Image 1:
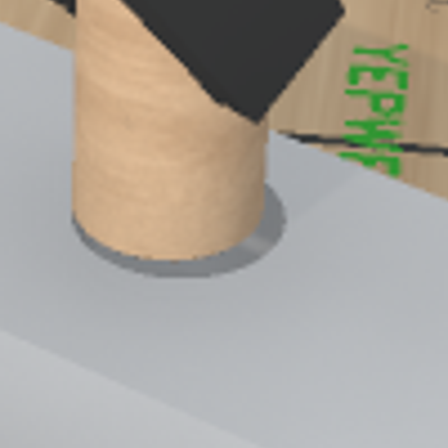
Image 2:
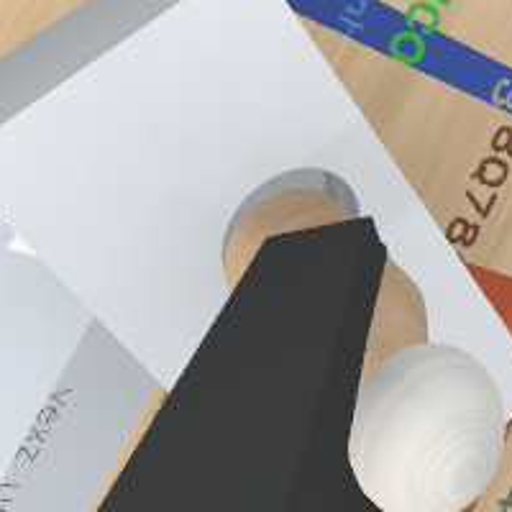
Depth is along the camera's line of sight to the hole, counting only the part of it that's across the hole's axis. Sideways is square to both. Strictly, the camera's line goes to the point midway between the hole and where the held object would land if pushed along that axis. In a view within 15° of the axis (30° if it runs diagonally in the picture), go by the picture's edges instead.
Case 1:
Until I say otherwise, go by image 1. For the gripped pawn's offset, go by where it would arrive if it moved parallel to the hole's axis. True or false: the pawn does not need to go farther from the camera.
False
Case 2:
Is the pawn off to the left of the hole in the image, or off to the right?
It's off to the left.
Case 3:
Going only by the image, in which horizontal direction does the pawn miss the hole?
Leftward
